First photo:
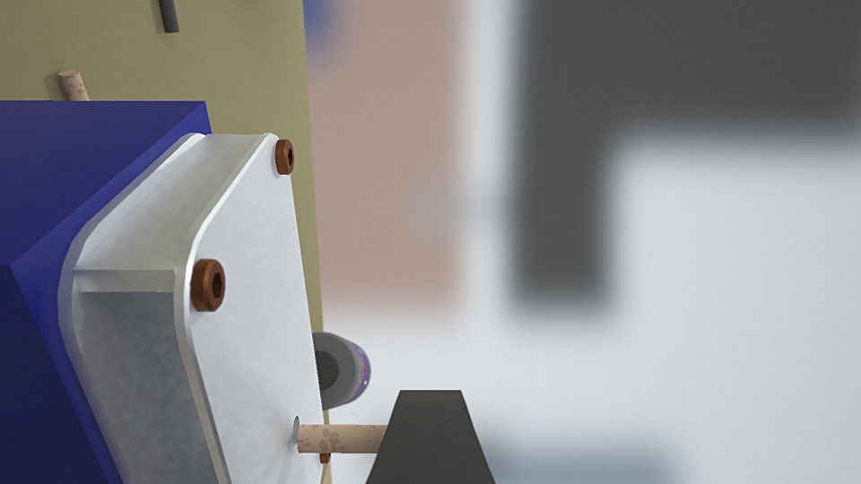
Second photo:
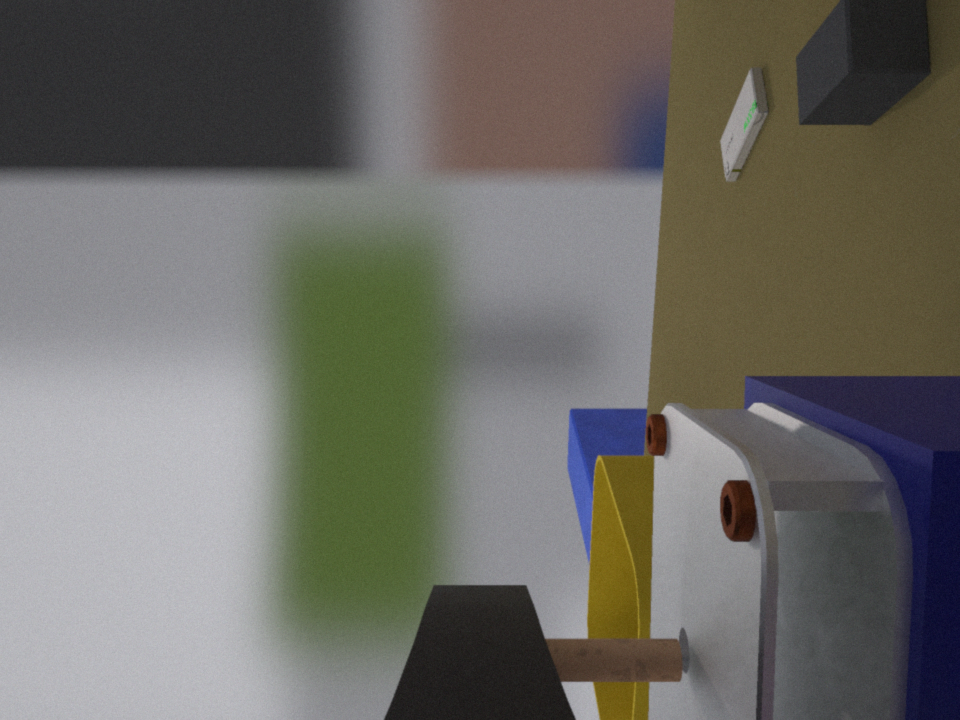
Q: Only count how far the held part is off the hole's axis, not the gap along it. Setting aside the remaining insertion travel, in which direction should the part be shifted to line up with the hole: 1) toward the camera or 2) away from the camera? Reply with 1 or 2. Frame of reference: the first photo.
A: 2
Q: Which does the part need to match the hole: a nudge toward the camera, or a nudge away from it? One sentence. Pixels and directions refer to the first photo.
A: It needs a nudge away from the camera.
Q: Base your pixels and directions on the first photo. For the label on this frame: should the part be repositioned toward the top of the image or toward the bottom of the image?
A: Top
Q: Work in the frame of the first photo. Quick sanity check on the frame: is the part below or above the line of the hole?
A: Below
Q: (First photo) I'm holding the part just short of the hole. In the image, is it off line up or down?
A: down
